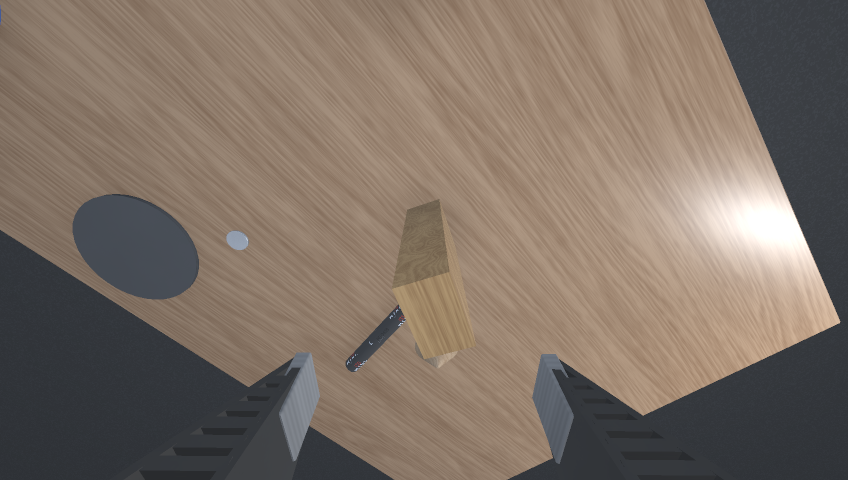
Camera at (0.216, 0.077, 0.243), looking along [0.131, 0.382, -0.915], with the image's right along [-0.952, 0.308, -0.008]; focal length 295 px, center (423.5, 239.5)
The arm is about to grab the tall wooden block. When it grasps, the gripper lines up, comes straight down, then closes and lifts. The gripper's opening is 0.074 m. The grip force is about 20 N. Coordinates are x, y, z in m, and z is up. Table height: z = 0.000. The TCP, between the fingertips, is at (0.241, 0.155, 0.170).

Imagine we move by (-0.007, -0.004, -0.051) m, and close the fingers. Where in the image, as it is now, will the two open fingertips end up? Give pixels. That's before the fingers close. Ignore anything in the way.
(361, 280) and (514, 281)

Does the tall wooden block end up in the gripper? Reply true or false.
true

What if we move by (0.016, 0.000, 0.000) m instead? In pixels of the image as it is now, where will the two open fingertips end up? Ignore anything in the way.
(273, 384) and (488, 386)

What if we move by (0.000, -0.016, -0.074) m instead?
(349, 242) and (485, 243)

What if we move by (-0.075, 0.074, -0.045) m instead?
(530, 372) and (668, 373)

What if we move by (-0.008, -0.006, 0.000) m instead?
(329, 356) and (556, 358)

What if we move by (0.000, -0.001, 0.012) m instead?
(301, 404) and (548, 406)

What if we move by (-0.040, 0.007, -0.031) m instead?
(434, 306) and (609, 306)

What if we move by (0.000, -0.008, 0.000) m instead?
(305, 357) and (531, 358)

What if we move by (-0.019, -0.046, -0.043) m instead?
(345, 198) and (529, 198)
